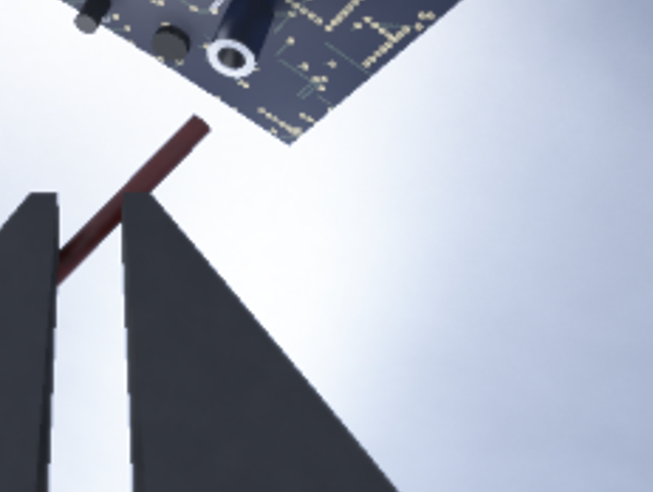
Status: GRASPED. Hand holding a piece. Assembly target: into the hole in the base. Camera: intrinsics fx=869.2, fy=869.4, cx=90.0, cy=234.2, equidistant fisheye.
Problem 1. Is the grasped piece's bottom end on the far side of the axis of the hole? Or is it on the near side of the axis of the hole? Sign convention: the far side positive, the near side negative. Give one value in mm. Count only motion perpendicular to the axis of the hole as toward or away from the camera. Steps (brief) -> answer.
Tip at (202, 122), hole at (231, 58)
Gap along the axis ≈ 13.6 mm
Pushed straight in, it lands at (226, 67)
Its miss has a component of 10.5 px to the far side
Scale that way ≈ 4.0 px/mm
Offset = 10.5 / 4.0 = 2.6 mm
=> 2.6

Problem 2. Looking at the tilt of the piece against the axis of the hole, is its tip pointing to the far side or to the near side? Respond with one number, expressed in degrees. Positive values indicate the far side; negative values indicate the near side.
-27

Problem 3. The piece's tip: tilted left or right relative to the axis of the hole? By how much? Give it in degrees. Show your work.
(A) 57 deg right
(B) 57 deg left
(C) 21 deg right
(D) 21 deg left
Tip at (202, 122)
30 mm back along its center line: (74, 252)
If it were straight, that would be at (138, 268)
The difference has a component of 68.8 px left
At about 6.52 px/mm, that's 68.8 / 6.52 = 10.6 mm
Its tail end leans asin(10.6 / 30) = 21° that way, so its tip points right
=> C

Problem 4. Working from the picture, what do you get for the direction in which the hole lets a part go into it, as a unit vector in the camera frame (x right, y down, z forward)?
[0.38, -0.78, 0.50]

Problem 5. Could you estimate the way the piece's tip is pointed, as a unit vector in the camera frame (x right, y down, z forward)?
[0.70, -0.71, 0.03]

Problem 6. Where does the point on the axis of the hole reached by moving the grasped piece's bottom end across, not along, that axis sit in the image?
(207, 113)
